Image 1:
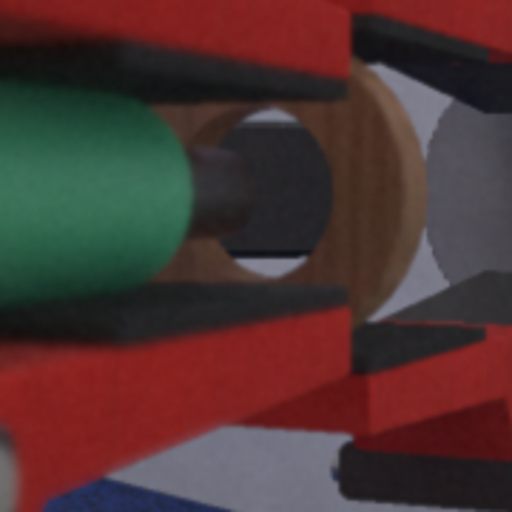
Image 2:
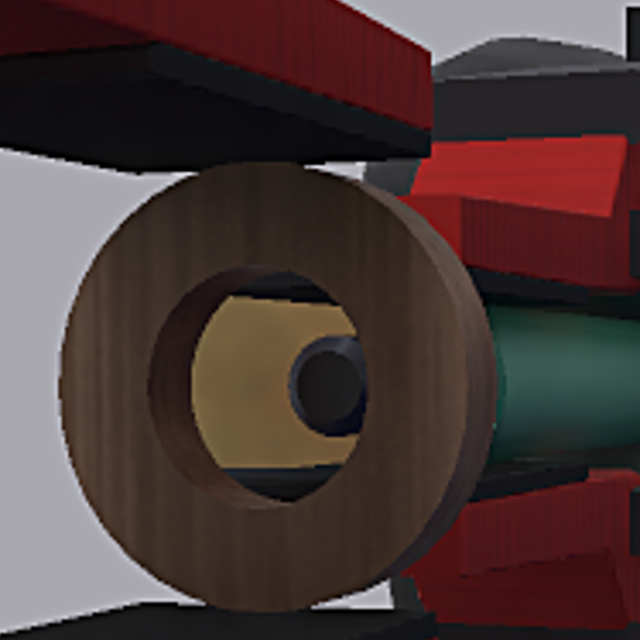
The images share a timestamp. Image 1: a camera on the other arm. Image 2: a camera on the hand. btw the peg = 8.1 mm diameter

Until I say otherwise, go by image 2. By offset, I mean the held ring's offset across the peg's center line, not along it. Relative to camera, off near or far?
Near
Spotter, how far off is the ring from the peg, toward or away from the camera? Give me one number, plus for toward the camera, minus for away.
+2.0 mm
